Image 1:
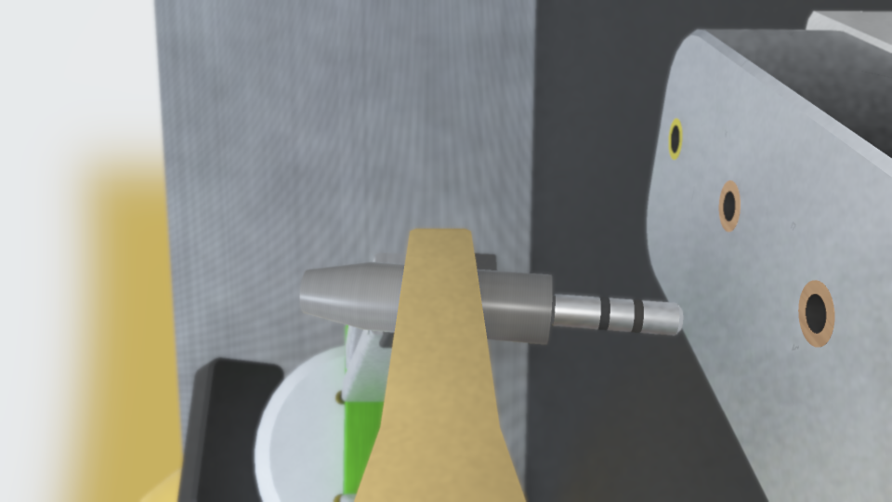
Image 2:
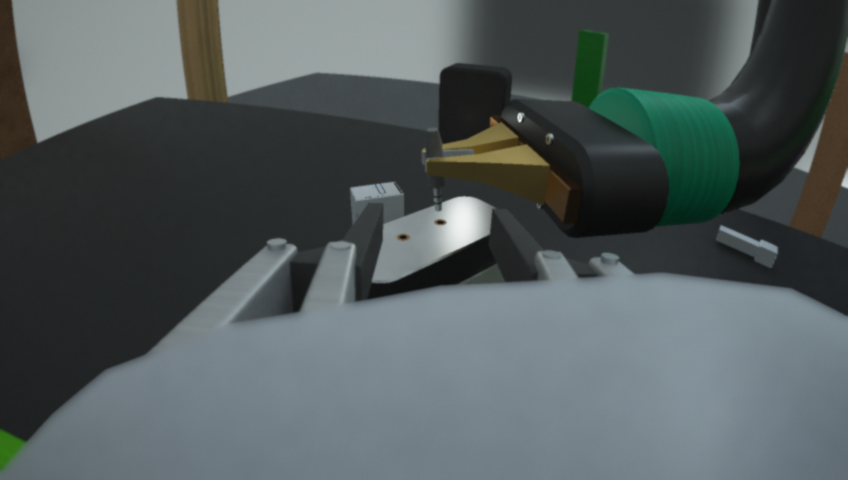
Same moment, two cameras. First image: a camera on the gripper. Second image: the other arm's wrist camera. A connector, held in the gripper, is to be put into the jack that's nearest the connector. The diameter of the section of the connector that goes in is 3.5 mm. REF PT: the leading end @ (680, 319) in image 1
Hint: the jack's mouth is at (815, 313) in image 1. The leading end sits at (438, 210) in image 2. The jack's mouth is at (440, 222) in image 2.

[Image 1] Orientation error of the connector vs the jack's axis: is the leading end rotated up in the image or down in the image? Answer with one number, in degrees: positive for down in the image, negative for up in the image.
4
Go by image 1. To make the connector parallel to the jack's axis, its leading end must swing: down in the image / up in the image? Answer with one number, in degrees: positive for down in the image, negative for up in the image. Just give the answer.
-4
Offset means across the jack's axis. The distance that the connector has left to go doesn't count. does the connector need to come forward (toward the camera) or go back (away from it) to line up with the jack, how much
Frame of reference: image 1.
forward, 7.5 mm
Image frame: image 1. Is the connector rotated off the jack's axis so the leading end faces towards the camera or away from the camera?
Towards
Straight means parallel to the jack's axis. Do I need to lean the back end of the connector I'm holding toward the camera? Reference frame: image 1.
Yes.
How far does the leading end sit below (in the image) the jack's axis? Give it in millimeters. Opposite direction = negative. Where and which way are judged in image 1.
0.6
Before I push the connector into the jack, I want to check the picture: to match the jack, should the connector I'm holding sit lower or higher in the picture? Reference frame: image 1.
higher
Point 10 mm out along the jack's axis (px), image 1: (713, 313)
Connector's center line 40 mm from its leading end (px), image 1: (314, 291)
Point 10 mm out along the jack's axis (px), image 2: (441, 204)
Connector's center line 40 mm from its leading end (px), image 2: (432, 131)
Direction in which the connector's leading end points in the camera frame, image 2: [0.08, 0.82, 0.57]
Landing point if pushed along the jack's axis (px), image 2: (438, 229)
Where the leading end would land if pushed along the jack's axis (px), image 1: (779, 319)
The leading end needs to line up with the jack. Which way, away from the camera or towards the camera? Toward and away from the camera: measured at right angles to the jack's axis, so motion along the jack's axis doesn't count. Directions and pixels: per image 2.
Away
